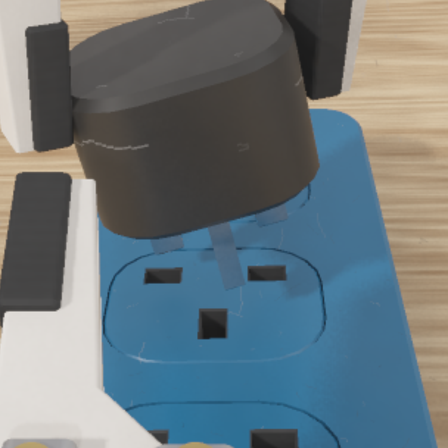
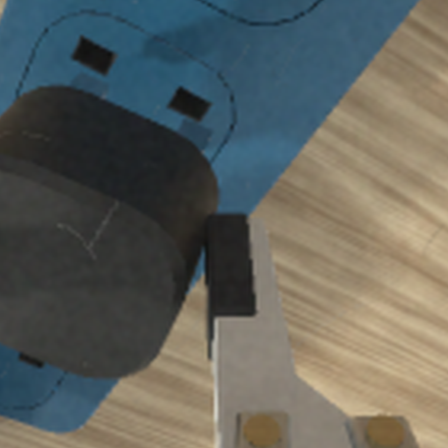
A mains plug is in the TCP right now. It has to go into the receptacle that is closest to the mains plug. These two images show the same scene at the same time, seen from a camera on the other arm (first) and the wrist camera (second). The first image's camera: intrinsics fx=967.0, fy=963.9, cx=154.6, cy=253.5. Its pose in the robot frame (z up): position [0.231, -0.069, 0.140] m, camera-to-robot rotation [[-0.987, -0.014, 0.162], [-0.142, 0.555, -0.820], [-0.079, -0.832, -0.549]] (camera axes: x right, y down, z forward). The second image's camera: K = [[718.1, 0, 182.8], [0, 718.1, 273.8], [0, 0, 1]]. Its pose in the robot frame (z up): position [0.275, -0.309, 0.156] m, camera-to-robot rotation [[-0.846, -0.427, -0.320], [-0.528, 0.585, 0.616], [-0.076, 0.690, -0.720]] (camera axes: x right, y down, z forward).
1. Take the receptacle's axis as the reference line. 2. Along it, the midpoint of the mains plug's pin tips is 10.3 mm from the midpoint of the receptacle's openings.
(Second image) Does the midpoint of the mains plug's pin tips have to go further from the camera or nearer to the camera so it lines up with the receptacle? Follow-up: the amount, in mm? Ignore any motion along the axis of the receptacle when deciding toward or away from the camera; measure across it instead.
0.3 mm nearer
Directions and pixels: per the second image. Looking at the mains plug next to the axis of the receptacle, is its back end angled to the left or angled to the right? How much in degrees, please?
10° left
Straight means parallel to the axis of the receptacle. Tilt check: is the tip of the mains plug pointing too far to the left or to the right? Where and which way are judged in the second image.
right
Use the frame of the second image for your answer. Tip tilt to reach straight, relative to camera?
3° toward the camera.
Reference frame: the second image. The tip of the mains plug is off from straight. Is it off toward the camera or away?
away
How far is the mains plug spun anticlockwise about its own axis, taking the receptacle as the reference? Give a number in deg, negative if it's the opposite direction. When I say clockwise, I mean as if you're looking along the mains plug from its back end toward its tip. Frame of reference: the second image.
9
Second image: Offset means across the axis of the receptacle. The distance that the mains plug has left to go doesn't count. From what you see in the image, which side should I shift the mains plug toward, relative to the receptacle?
The left
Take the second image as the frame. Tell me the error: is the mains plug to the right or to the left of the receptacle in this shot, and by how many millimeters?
To the right, 3.1 millimeters
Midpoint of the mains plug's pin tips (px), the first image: (227, 257)
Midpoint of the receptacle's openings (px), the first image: (213, 300)
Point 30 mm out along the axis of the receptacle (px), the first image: (206, 172)
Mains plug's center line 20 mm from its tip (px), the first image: (203, 171)
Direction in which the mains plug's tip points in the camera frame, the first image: [0.26, 0.82, 0.52]
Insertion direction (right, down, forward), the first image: [0.08, 0.83, 0.55]
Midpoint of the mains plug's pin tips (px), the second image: (131, 147)
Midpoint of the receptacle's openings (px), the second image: (123, 115)
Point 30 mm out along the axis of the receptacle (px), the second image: (101, 201)
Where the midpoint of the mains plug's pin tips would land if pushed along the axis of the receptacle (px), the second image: (137, 120)
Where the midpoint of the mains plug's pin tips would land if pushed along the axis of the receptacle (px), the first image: (228, 299)
